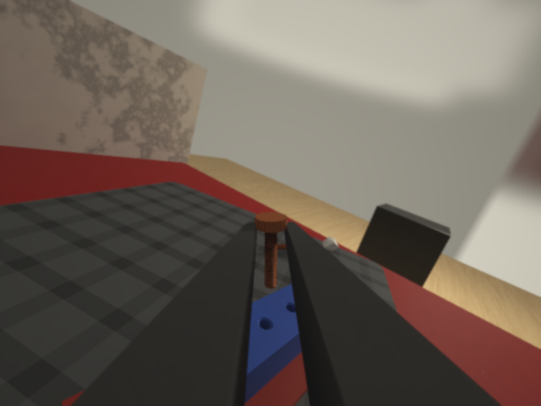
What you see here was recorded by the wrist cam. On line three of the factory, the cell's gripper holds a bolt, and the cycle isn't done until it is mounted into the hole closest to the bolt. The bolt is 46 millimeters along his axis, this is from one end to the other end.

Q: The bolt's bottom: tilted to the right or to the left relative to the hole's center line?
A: right
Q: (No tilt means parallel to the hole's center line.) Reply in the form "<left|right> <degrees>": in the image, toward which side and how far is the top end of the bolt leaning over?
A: left 17
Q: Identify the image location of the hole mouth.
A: (265,323)
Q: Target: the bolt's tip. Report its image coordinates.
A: (270,285)
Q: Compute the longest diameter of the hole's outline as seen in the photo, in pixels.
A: 13
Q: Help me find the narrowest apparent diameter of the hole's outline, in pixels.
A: 9
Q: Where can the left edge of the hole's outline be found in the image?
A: (259,320)
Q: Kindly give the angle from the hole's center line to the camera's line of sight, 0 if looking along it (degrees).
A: 50
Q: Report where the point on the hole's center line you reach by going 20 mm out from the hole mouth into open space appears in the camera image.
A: (274,298)
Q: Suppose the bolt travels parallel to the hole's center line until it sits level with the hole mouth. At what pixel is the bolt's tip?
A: (258,320)
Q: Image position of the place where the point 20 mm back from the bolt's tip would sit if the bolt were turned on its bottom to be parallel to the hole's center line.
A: (280,258)
